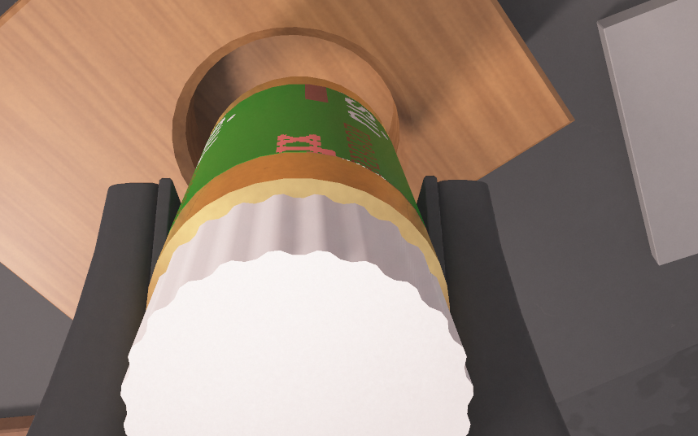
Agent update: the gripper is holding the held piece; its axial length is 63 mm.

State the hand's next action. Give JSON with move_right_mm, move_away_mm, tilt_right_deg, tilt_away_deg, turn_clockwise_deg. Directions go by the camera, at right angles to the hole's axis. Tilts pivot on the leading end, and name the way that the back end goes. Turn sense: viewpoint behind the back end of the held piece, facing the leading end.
{"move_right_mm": -1.2, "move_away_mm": 0.5, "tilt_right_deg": 0, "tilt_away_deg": 12, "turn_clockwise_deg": 0}
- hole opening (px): (292, 142)
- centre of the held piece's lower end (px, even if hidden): (299, 166)
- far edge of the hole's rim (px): (290, 231)
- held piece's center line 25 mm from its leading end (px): (299, 227)
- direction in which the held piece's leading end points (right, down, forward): [-0.02, -0.34, 0.94]
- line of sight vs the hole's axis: 28°
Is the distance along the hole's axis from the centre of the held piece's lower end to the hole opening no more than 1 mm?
no
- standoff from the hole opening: 0.009 m
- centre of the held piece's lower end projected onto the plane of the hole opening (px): (300, 140)
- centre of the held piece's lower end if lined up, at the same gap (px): (291, 169)
